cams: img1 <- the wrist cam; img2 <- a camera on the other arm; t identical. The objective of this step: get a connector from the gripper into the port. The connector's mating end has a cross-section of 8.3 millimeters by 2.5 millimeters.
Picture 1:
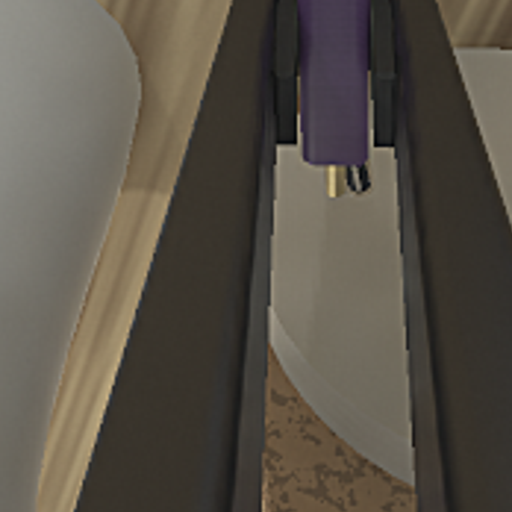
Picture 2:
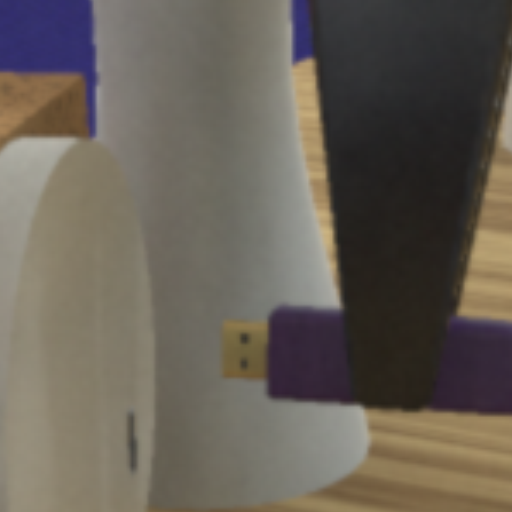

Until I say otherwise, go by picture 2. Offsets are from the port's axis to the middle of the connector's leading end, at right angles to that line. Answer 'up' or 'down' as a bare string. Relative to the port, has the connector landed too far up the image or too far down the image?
up
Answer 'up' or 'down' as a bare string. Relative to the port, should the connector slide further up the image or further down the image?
down
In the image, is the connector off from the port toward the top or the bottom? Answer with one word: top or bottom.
top
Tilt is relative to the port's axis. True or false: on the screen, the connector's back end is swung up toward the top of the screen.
False
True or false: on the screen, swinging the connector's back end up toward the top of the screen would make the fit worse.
False
